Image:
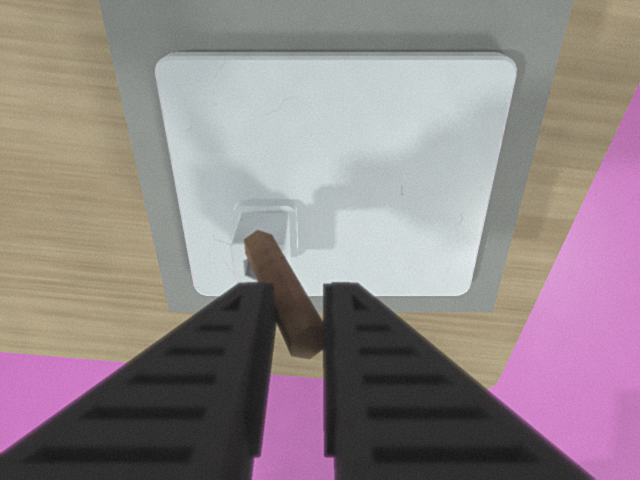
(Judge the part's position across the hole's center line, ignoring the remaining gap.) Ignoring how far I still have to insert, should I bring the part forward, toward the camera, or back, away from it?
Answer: I should bring it back.

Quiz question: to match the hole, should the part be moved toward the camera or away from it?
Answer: Away from it

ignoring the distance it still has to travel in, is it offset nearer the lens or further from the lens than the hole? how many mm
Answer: nearer the lens, 8.9 mm

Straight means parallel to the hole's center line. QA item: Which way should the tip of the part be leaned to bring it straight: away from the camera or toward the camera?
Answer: The tip should be leaned 6° toward the camera.

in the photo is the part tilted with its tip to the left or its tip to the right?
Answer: left
